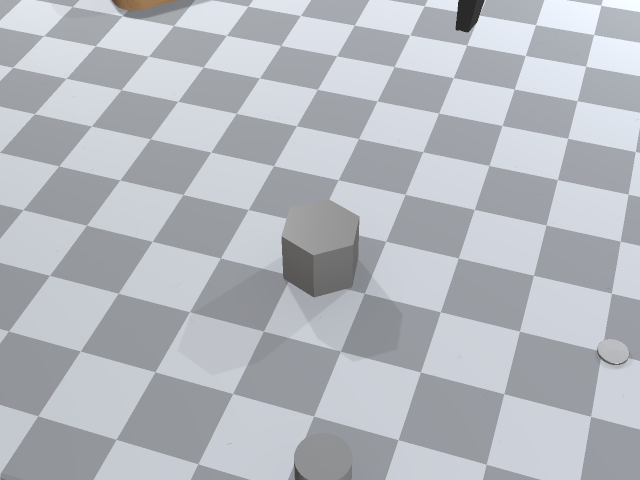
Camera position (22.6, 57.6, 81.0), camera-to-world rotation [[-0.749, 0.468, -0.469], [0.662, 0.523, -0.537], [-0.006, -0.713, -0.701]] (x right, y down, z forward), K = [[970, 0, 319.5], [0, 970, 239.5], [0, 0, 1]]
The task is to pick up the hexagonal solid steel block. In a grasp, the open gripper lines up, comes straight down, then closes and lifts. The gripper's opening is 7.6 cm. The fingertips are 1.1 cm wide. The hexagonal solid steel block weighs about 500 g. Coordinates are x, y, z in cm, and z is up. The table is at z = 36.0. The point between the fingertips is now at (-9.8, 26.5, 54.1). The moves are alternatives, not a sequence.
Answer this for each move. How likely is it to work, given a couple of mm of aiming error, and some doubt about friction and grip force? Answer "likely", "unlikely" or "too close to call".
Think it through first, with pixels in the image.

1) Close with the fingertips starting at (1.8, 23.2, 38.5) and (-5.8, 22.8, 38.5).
Open fingertips: (205, 283) and (297, 221)
Their height above the table: 2.5 cm
Way in: a finger hits the hexagonal solid steel block at (296, 206).
Answer: unlikely

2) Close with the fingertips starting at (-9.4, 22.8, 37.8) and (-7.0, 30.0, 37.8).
Open fingertips: (338, 204) and (388, 281)
Their height above the table: 1.8 cm
Way in: clear.
The fingers overlap it by 1.9 cm from their tips.
They meet a corner or a slope.
That's too steep for friction to hold.
Answer: unlikely
